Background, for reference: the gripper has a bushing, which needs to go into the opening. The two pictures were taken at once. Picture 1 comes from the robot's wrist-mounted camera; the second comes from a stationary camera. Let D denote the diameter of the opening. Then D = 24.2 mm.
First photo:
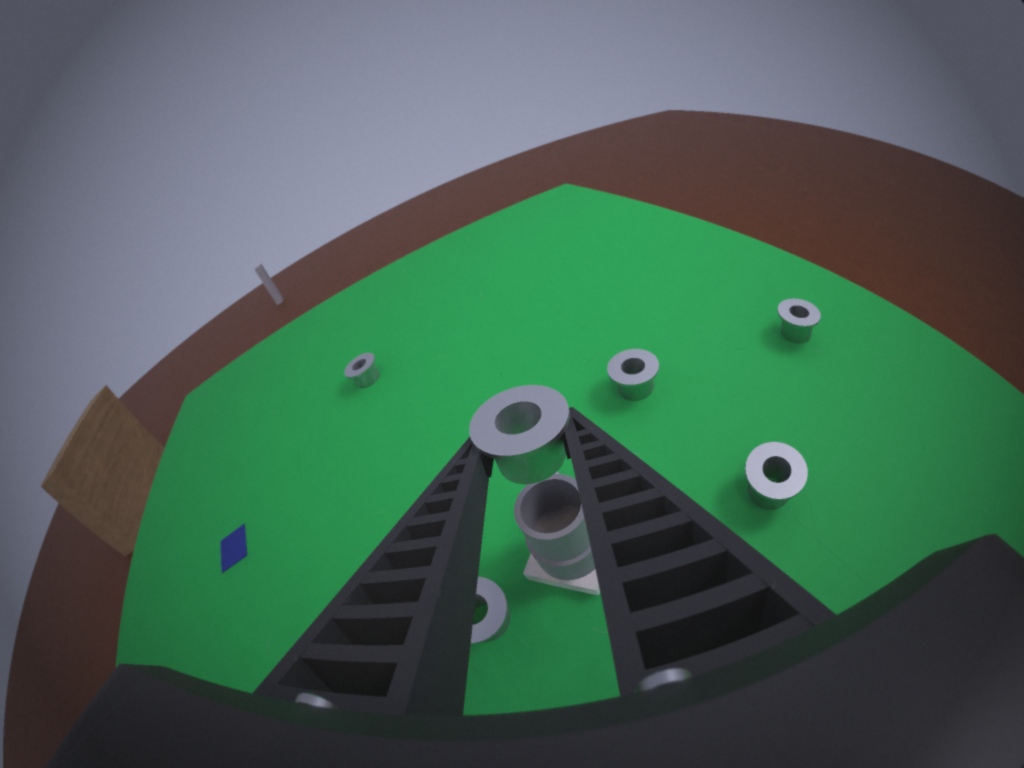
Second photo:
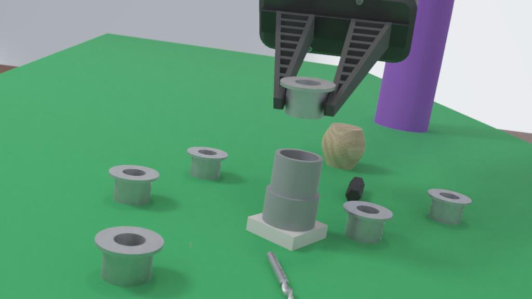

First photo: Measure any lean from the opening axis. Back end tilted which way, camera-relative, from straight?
Away from the camera.
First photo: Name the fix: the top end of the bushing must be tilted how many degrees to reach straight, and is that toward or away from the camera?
5 degrees toward the camera
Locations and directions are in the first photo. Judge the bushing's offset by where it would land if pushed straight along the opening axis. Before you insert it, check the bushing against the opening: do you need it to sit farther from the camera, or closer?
Closer
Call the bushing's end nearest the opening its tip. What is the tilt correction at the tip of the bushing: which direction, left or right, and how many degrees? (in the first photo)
Right, 4°
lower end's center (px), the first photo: (531, 457)
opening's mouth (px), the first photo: (550, 505)
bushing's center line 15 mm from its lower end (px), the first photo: (520, 425)
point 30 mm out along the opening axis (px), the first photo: (529, 461)
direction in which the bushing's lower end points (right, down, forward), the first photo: [0.27, 0.78, 0.56]
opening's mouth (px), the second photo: (299, 155)
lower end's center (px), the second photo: (304, 113)
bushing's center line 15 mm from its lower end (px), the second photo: (307, 88)
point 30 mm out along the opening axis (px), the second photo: (307, 106)
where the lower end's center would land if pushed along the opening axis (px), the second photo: (297, 156)
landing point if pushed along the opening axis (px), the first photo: (549, 495)
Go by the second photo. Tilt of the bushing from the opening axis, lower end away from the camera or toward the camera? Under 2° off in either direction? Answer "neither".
away
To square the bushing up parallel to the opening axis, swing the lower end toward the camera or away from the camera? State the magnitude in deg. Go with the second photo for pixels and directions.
toward, 5°
